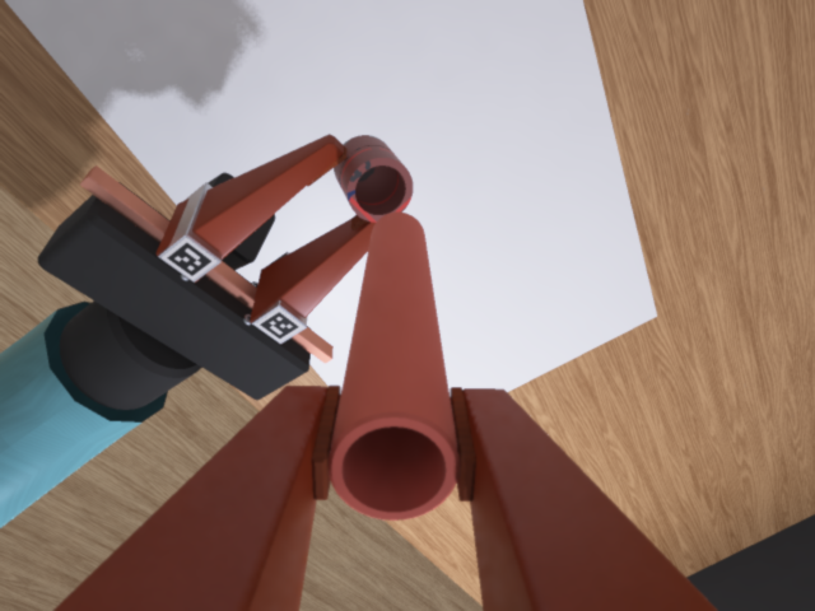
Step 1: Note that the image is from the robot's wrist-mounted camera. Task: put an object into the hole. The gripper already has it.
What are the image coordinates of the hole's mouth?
(380, 191)
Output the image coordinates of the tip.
(398, 238)
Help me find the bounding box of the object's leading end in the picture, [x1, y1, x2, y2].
[371, 211, 425, 264]
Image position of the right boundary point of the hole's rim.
(405, 188)
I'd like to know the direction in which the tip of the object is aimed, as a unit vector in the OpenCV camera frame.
[-0.01, -0.37, 0.93]
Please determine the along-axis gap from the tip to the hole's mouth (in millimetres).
26 mm
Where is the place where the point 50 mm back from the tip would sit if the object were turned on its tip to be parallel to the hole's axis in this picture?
(448, 319)
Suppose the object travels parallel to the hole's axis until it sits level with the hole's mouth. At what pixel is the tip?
(379, 208)
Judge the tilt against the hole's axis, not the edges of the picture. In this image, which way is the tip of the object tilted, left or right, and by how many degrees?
Right, 15 degrees
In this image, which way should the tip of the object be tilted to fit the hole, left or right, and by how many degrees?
Left, 15 degrees
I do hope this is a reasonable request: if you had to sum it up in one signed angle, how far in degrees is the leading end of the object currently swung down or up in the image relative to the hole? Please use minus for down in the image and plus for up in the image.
-11°
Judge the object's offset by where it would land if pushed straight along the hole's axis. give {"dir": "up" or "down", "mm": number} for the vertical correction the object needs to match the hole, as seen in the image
{"dir": "up", "mm": 7}
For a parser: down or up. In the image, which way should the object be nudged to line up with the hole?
up
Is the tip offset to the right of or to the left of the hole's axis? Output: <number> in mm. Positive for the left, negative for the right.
1
